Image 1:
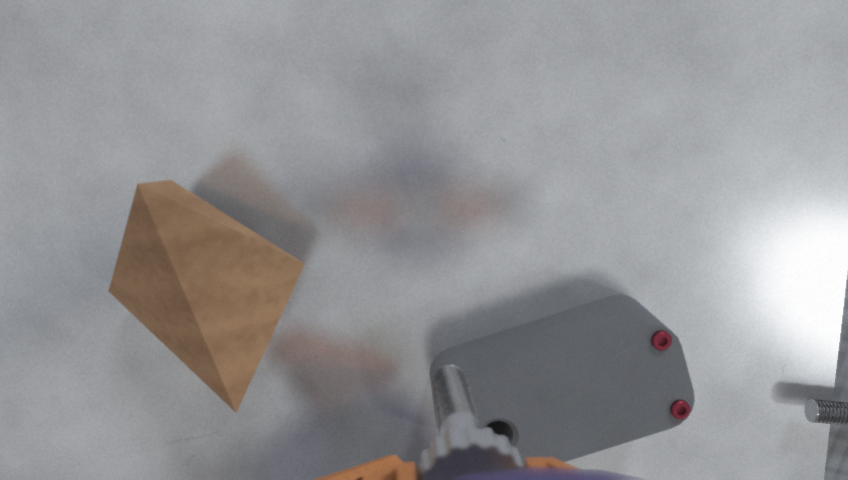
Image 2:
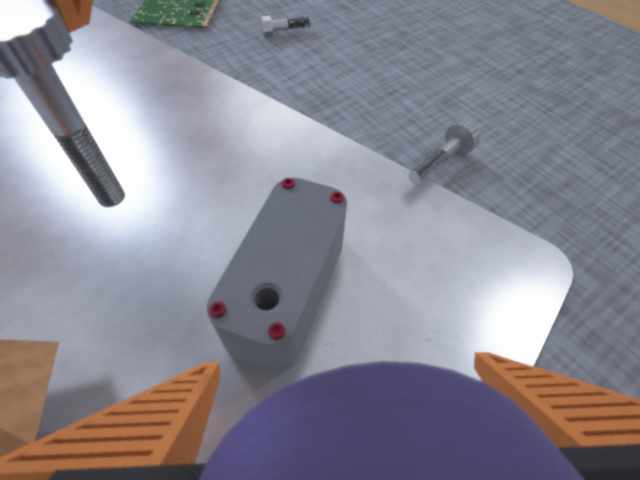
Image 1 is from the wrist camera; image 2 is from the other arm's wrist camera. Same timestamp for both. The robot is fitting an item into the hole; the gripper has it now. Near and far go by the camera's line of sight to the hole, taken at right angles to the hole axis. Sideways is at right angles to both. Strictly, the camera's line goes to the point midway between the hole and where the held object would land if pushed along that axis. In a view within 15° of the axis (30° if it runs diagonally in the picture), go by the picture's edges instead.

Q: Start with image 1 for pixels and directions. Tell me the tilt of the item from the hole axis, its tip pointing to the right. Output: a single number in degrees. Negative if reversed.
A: 0
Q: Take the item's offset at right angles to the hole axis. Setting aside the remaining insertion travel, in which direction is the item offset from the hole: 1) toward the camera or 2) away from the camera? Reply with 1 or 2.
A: 1
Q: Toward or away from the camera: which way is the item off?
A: Toward the camera
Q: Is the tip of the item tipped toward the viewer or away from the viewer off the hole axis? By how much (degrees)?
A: 0 deg
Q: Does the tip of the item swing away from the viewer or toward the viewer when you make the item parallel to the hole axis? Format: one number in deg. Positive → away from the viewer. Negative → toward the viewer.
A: 0
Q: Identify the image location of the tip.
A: [449, 380]
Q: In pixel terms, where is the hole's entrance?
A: [498, 437]
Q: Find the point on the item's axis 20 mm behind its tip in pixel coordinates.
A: [457, 418]
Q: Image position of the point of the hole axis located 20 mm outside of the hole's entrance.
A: [508, 470]
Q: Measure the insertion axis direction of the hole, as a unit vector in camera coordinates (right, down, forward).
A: [-0.03, -0.20, 0.98]
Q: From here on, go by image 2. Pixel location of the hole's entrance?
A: [266, 297]
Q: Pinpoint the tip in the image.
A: [112, 198]
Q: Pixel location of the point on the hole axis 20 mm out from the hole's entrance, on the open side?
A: [260, 269]
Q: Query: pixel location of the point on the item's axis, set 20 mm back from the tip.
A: [78, 143]
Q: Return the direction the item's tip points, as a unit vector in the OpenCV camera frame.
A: [-0.02, 0.57, 0.82]
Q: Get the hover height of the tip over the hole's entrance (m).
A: 0.0448
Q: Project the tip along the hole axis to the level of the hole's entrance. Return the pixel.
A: [161, 276]
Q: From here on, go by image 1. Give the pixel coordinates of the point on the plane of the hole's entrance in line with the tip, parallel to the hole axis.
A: [438, 320]
